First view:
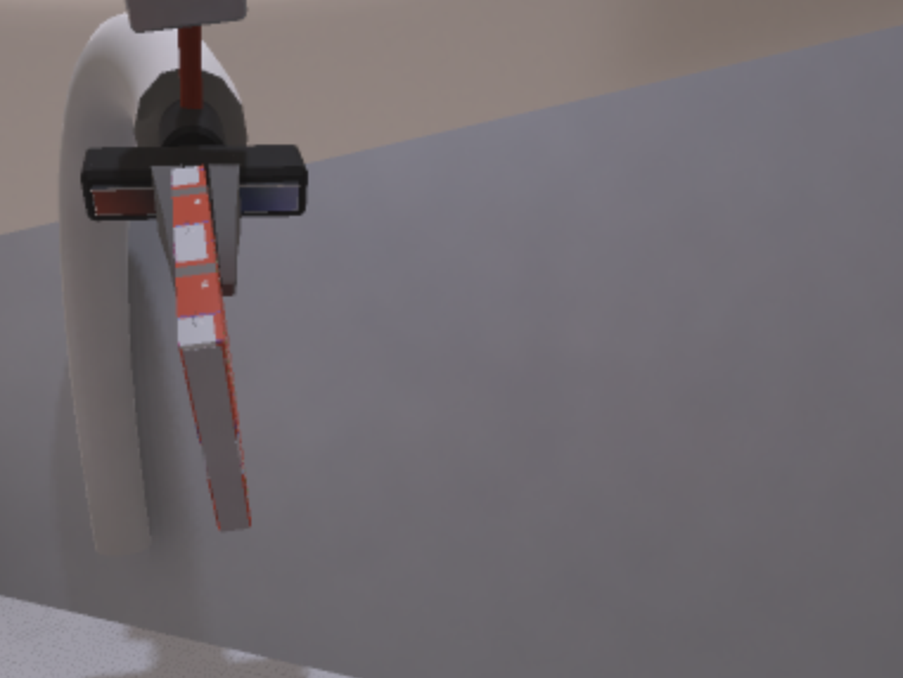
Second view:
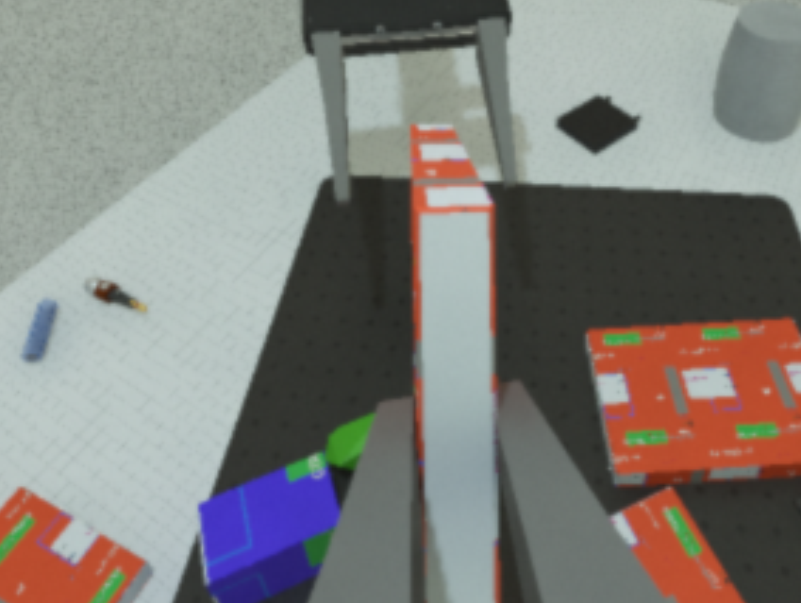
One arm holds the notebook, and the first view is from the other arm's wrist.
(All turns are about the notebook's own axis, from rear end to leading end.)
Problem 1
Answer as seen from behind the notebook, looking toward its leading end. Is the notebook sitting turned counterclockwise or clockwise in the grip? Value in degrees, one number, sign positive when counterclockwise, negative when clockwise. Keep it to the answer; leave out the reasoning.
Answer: -6

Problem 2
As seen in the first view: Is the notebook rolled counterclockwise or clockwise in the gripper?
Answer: Counterclockwise

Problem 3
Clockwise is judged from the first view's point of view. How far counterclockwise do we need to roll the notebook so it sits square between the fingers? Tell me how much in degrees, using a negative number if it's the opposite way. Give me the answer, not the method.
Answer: -6

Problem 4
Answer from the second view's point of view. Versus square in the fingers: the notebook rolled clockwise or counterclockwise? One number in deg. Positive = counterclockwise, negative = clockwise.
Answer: -6
